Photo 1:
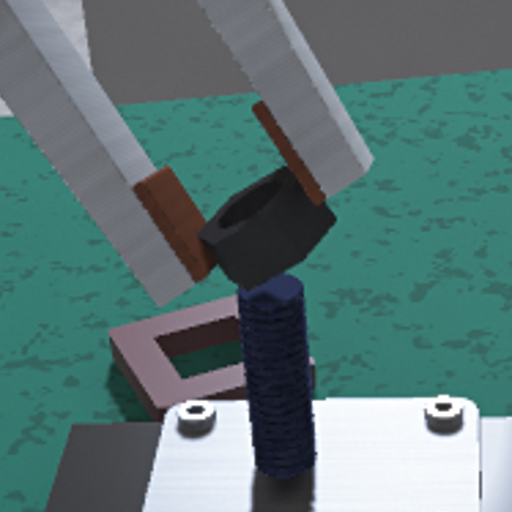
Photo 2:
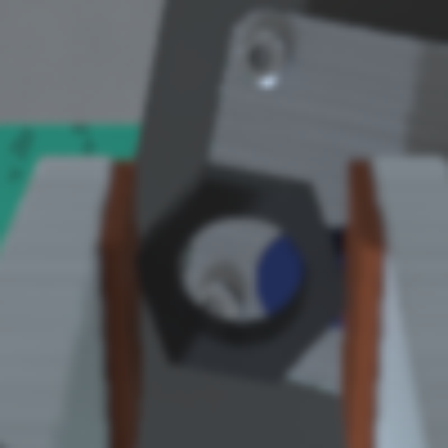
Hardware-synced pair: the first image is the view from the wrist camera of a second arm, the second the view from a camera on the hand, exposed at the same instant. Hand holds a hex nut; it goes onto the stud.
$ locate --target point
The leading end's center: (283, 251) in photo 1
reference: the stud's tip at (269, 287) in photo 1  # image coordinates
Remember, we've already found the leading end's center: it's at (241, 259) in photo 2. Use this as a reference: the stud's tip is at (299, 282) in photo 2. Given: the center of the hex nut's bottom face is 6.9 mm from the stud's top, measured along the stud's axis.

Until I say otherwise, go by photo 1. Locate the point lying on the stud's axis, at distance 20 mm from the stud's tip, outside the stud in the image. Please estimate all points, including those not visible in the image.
(258, 162)

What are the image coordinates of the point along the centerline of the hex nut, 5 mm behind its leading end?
(263, 223)

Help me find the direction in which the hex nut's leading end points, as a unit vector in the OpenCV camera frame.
[0.57, 0.75, 0.33]

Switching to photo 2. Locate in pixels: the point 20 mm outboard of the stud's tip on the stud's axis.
(185, 297)

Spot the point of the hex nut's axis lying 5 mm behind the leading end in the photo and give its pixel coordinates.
(241, 273)

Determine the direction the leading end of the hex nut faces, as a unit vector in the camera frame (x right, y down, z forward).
[0.00, -0.26, 0.96]

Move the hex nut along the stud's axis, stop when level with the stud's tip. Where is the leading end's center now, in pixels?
(277, 256)

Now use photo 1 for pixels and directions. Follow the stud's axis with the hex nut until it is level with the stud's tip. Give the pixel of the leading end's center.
(287, 293)

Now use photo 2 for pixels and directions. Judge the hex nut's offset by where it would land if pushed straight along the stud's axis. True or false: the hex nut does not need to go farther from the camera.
True

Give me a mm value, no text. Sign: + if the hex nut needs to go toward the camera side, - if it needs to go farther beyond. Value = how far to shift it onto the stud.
1.9

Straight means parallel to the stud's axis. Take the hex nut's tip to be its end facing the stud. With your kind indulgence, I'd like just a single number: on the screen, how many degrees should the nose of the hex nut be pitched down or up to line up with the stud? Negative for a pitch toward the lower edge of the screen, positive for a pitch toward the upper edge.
-14°

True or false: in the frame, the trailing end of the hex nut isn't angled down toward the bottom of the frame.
False

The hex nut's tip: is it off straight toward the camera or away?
Away, by 28°.

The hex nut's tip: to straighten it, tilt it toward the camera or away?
Toward, by 28°.

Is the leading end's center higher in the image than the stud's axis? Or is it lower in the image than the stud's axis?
higher

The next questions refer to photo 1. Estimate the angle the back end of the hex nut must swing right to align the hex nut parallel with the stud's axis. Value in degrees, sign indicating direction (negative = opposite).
29

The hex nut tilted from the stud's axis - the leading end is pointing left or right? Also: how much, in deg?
right, 29°

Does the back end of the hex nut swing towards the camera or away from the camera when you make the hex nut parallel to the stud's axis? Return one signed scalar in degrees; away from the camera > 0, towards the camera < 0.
-9

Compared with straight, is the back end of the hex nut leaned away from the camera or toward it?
Away from the camera
